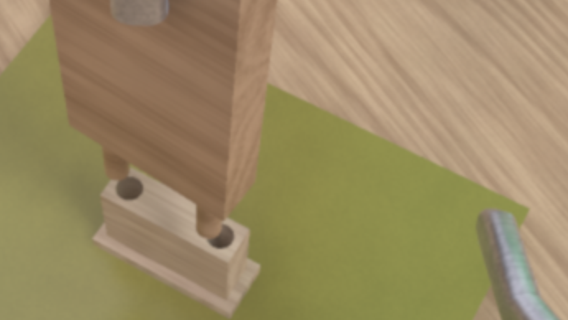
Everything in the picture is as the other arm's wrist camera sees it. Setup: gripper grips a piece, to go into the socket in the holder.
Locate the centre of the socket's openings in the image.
(174, 212)
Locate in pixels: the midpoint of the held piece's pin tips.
(162, 199)
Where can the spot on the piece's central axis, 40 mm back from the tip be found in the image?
(158, 62)
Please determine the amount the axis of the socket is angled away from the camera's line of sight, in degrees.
29°
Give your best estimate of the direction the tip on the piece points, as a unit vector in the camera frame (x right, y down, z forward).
[-0.01, 0.47, 0.88]
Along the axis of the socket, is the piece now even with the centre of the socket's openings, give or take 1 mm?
No
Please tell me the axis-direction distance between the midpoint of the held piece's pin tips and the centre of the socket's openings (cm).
1.06 cm
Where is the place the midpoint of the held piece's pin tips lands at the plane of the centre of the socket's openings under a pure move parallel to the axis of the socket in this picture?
(164, 228)
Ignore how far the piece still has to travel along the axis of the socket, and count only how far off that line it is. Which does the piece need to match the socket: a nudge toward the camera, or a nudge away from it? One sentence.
It needs a nudge away from the camera.
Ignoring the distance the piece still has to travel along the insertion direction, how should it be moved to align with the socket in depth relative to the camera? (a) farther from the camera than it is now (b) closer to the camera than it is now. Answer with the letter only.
a
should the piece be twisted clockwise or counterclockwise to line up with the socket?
counterclockwise
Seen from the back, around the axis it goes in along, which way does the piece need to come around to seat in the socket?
Counterclockwise
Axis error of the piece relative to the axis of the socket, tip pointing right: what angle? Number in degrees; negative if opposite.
-1
